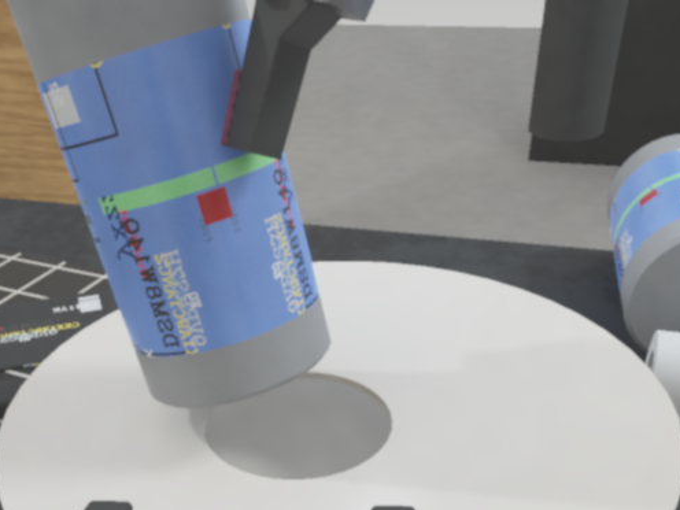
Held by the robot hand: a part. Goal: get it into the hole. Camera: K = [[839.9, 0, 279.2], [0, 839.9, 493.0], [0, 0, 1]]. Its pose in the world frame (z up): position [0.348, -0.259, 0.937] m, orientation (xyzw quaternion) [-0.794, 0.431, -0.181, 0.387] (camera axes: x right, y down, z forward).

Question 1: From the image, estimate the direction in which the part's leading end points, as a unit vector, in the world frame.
[-0.04, -0.29, -0.96]
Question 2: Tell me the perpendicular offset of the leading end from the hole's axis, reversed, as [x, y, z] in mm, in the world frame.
[3.3, -18.7, 0.0]
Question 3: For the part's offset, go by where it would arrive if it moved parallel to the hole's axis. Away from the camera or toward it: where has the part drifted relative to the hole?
Away from it
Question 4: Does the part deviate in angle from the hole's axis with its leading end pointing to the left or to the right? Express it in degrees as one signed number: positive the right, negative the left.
12
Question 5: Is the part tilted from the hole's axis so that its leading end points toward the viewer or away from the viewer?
toward
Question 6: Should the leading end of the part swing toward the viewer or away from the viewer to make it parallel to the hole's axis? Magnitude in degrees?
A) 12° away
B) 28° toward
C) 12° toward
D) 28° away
A
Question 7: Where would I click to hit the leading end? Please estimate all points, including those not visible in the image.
(241, 369)
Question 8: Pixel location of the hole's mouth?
(297, 421)
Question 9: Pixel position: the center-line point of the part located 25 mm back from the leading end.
(218, 294)
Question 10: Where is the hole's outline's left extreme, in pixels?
(203, 427)
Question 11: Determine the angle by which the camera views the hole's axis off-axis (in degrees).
55°
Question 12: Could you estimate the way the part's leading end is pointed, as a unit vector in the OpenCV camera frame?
[0.26, 0.85, 0.45]
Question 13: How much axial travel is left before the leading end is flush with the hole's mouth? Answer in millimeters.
15.6 mm
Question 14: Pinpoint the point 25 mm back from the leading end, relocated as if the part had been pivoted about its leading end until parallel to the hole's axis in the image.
(235, 297)
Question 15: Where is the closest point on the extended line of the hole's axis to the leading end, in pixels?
(295, 380)
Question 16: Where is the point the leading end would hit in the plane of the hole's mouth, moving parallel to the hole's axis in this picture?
(245, 409)
